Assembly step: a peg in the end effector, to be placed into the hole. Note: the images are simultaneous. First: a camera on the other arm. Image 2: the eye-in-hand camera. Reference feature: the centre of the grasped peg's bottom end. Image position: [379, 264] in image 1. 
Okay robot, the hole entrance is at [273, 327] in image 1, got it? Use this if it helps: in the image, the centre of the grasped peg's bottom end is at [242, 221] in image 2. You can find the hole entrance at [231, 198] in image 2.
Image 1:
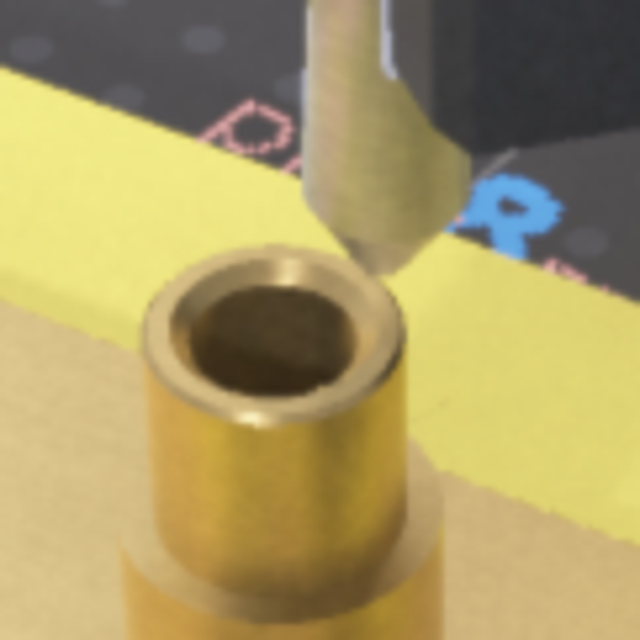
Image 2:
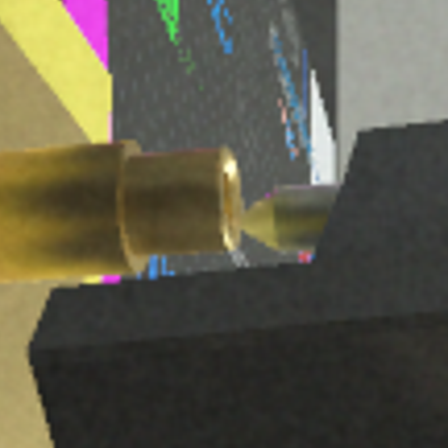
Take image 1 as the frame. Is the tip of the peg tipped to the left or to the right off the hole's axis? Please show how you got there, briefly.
Tip at [379, 264]
10 mm back along its center line: [389, 117]
If it were straight, that would be at [378, 119]
The difference has a component of 11.1 px to the right
At about 19.56 px/mm, that's 11.1 / 19.56 = 0.6 mm
Its rear end leans asin(0.6 / 10) = 3° that way, so its tip points to the left
=> left
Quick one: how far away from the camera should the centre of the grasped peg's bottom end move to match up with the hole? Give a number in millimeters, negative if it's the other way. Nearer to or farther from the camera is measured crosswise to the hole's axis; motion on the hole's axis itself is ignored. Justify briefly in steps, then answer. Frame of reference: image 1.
Image 1: tip at [379, 264], hole at [273, 327]
Image 2: tip at [242, 221], hole at [231, 198]
Let g be the gap along the axis, d the offset away from image 1's camera, and s the offset to the right in image 1
s ≈ 5.7 mm
In image 1 it looks 3.2 mm out along the axis: 0.73 g + 0.68 d - 0.01 s = 3.2
In image 2 it looks 3.2 mm across the axis (down is positive): 0.99 d + 0.16 s = 3.2
Solving: g = 2.3 mm, d = 2.3 mm
=> -2.3
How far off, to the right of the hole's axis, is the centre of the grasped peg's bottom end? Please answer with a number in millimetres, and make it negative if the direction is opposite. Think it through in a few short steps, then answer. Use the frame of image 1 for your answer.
Tip at [379, 264], hole at [273, 327]
Gap along the axis ≈ 2.3 mm
Pushed straight in, it lands at [380, 296]
Its miss has a component of 107.6 px to the right
Scale that way ≈ 18.9 px/mm
Offset = 107.6 / 18.9 = 5.7 mm
=> 5.7
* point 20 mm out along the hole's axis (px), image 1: [262, 29]
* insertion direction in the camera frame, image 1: [-0.07, 0.68, 0.73]
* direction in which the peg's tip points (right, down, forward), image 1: [-0.12, 0.70, 0.71]
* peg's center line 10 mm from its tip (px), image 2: [317, 218]
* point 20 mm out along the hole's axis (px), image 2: [378, 186]
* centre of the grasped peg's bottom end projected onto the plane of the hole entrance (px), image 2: [225, 223]
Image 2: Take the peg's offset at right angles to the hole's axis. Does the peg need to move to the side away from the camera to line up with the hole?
Yes
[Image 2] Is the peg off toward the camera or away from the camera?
toward the camera
